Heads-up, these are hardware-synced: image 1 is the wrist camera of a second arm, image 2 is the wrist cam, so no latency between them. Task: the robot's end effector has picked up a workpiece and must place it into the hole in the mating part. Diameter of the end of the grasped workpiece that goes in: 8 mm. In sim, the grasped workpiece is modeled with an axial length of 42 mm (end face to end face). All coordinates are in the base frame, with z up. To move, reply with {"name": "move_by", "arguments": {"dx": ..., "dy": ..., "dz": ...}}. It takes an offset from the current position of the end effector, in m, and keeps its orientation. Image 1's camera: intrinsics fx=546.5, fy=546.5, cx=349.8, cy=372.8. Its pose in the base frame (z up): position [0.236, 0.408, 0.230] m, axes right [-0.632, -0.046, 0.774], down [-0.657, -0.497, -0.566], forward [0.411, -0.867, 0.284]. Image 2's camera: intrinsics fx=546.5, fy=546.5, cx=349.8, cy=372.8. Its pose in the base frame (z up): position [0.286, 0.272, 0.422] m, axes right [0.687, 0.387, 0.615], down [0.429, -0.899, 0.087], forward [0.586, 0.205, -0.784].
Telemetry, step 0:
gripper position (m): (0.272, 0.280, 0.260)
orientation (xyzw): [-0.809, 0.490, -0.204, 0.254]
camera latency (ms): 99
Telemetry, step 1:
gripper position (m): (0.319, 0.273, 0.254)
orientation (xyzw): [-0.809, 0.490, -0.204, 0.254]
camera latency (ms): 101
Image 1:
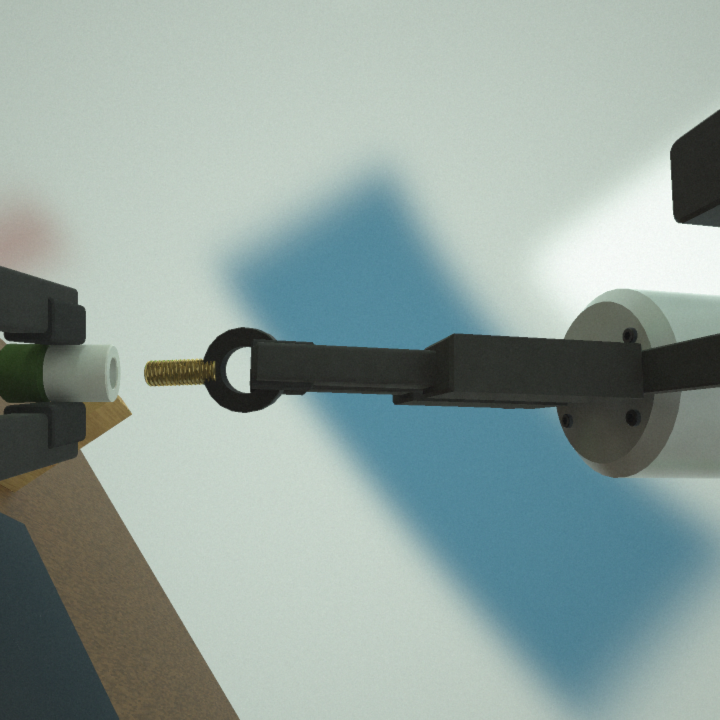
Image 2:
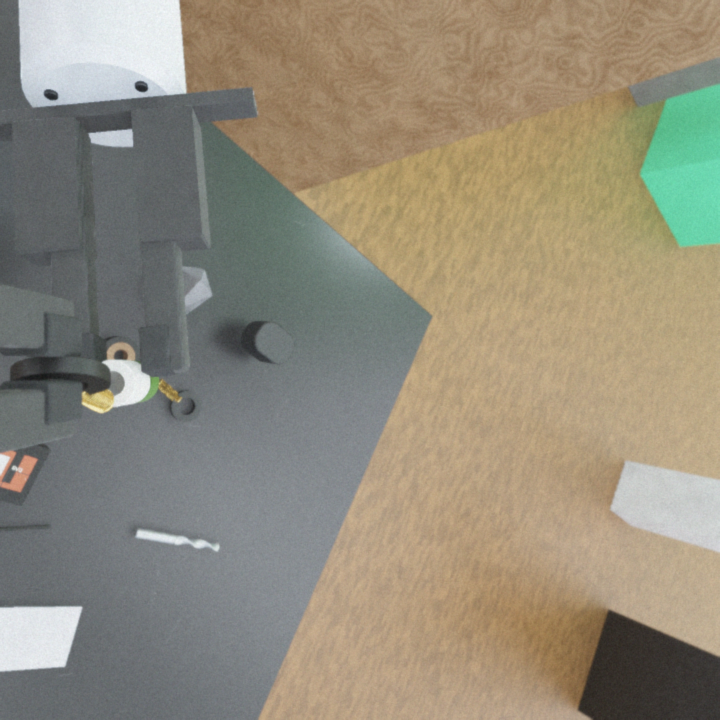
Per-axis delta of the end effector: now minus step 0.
(0.047, -0.007, -0.006)
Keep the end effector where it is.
{"name": "move_by", "arguments": {"dx": 0.000, "dy": 0.000, "dz": 0.000}}
